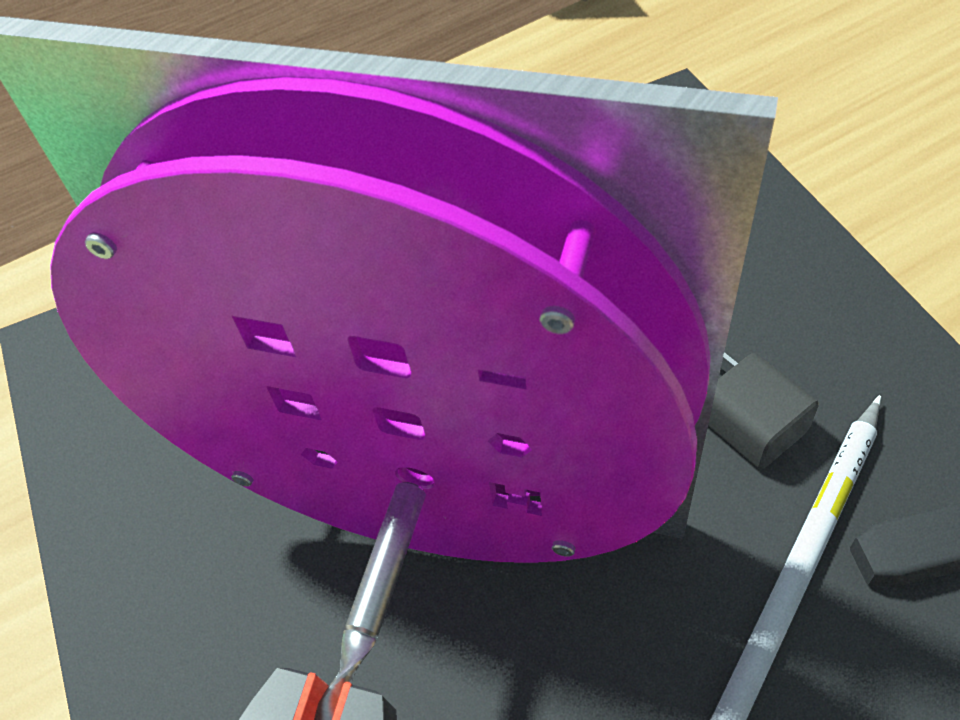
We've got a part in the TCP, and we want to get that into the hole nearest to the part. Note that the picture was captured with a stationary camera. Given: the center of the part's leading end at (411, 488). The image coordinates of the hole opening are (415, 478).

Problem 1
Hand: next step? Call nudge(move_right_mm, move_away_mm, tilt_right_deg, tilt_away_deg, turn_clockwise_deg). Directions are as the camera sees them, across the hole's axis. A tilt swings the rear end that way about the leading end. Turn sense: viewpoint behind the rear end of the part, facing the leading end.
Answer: nudge(-0.1, 0.1, 0, 0, 0)
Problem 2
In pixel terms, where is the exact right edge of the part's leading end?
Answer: (423, 492)
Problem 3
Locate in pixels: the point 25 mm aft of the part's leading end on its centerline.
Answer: (380, 578)
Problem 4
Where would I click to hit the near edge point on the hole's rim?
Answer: (417, 470)
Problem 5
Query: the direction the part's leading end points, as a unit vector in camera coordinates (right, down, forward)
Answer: [0.27, -0.80, 0.54]
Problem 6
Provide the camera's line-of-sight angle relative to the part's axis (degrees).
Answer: 66
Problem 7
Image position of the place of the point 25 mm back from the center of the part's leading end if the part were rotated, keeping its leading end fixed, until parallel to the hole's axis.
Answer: (380, 578)
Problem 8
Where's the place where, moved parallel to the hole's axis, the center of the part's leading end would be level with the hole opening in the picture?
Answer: (415, 478)
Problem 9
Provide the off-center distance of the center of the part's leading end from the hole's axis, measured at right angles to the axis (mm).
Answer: 0
